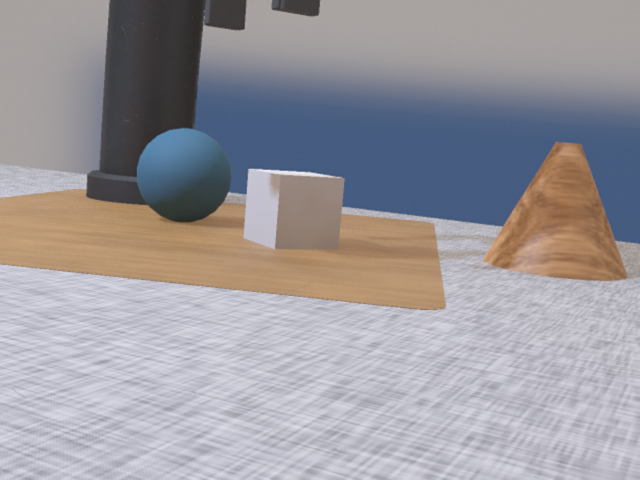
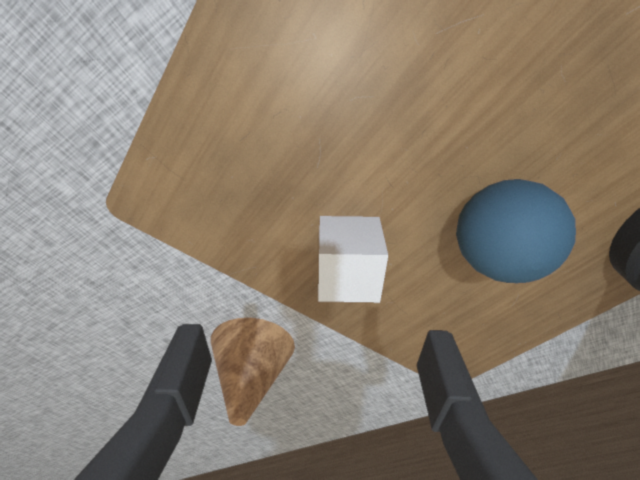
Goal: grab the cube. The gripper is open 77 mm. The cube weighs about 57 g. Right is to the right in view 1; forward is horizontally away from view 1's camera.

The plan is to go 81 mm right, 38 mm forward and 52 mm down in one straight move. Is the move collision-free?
Yes
